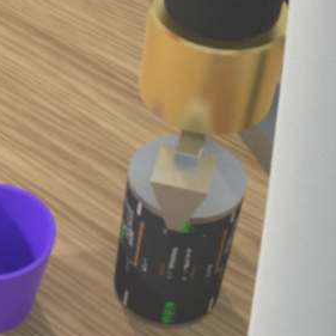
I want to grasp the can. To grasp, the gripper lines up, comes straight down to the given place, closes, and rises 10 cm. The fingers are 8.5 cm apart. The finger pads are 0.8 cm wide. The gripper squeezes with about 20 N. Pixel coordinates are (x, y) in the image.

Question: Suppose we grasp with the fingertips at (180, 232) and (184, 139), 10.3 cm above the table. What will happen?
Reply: It's held firmly, and lifts cleanly.
